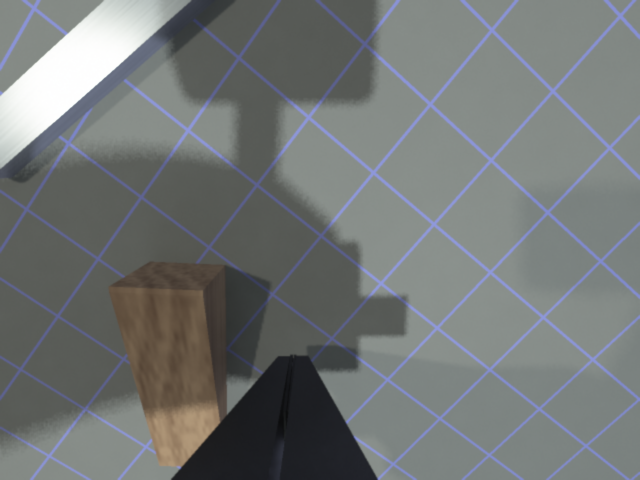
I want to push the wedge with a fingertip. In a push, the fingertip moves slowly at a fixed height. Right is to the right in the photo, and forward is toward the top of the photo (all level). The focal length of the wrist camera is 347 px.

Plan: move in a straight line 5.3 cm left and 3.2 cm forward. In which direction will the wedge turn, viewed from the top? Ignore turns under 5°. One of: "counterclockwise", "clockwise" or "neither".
counterclockwise

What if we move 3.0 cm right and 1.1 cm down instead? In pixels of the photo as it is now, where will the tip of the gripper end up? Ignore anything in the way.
(362, 351)
